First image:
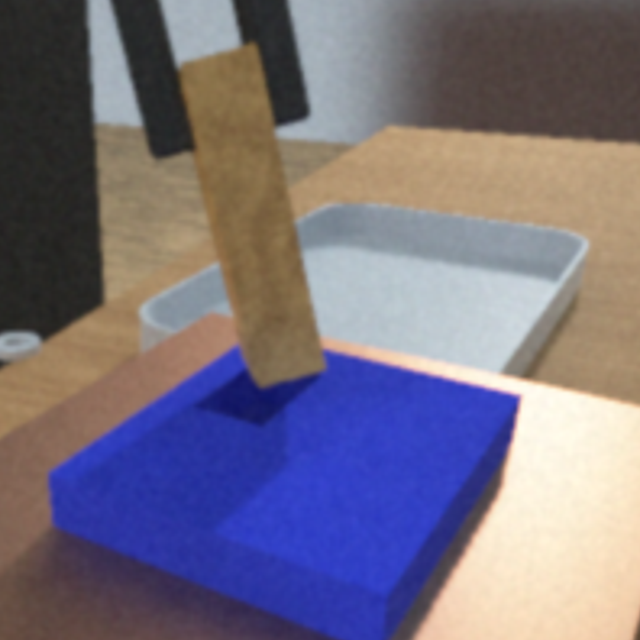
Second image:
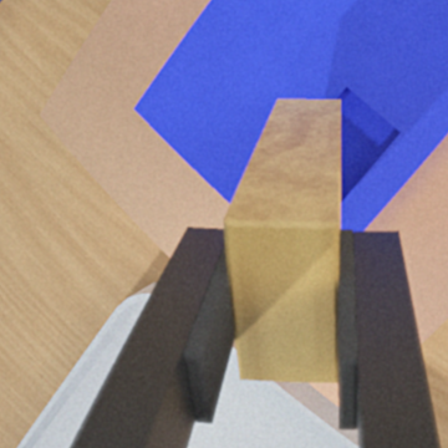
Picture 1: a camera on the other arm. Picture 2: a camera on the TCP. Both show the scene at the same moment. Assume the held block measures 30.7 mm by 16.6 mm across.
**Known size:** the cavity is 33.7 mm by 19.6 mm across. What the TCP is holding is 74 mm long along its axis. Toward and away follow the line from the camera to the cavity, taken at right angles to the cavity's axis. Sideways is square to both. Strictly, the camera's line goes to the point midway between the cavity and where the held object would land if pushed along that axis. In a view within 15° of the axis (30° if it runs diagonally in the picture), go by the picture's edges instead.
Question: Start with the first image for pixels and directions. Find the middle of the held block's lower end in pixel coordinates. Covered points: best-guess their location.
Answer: (282, 365)
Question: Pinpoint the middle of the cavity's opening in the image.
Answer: (260, 390)
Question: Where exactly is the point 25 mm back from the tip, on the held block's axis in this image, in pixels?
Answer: (259, 268)
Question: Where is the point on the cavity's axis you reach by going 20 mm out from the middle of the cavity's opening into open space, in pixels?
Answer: (262, 317)
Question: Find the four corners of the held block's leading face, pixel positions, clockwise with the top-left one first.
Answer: (245, 360), (300, 345), (324, 371), (261, 388)
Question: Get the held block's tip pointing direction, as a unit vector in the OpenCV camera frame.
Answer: [0.25, 0.92, 0.31]
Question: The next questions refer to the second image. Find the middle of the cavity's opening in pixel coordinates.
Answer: (335, 155)
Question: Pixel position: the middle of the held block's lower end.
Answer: (310, 154)
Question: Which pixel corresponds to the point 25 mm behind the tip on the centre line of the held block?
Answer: (303, 190)
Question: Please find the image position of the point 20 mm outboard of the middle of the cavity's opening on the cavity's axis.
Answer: (315, 166)
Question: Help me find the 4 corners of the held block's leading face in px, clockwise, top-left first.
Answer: (280, 100), (338, 101), (338, 204), (283, 203)
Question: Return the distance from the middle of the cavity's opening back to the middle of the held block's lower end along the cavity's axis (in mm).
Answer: 7.2
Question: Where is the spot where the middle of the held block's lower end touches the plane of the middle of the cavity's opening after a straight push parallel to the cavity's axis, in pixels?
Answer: (317, 150)
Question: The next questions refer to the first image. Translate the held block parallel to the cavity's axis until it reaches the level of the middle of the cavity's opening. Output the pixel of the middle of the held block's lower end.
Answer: (281, 390)
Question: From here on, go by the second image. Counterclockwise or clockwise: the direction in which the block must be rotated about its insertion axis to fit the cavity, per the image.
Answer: clockwise
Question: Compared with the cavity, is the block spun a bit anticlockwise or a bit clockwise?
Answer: anticlockwise
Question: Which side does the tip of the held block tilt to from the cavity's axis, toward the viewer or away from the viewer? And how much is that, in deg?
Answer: 6.1° away
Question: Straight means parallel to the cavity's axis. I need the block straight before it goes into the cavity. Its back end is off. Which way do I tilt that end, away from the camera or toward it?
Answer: Away from the camera.
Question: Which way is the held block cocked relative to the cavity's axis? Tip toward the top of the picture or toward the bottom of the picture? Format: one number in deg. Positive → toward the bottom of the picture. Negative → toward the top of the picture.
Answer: -16.3
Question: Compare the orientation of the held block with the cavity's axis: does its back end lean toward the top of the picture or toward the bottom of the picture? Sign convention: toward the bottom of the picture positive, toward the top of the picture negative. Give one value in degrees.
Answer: 16.3
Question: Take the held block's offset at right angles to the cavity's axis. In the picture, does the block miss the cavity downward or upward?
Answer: It misses upward in the picture.
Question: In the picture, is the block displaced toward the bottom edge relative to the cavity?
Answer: No
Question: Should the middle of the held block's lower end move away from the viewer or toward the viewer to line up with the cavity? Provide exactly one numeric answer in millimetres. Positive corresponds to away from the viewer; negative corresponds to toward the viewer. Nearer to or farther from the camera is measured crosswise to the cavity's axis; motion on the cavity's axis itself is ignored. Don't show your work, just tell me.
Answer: -4.0
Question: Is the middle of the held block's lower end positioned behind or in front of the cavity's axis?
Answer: behind
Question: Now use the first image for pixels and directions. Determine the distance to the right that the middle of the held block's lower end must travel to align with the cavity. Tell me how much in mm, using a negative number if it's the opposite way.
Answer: -5.3
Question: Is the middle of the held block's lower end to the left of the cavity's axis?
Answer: no
